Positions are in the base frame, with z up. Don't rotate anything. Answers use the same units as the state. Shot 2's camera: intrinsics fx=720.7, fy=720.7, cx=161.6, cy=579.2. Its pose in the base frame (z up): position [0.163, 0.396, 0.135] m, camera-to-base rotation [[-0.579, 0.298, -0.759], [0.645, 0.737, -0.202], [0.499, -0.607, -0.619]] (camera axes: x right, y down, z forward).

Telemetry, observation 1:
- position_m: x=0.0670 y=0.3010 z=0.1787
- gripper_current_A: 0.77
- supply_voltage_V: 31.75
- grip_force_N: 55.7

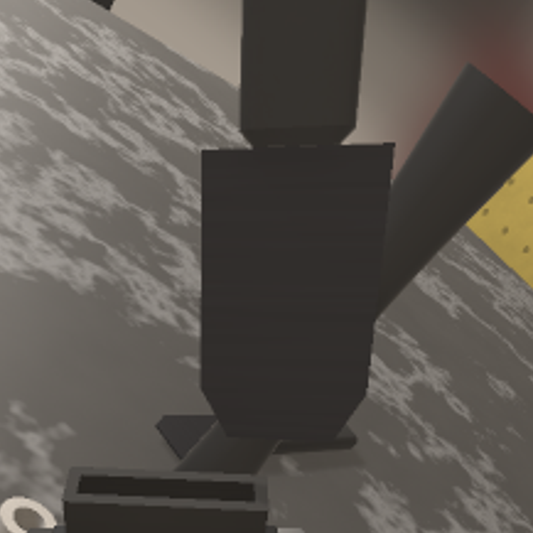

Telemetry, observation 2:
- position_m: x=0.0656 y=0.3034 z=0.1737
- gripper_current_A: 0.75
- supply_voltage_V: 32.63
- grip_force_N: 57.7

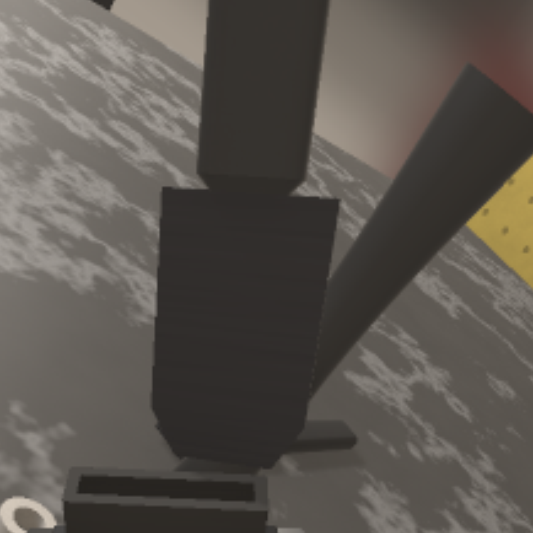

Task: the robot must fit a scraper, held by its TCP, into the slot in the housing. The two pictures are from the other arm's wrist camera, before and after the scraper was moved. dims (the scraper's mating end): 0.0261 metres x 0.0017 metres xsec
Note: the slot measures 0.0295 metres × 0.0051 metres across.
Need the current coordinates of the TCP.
x=0.0656 y=0.3034 z=0.1737
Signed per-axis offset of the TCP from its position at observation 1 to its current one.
x=-0.0014 y=0.0024 z=-0.0050
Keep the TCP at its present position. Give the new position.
x=0.0656 y=0.3034 z=0.1737
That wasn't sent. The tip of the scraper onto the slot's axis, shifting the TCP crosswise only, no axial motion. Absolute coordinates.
x=0.0762 y=0.3016 z=0.1689
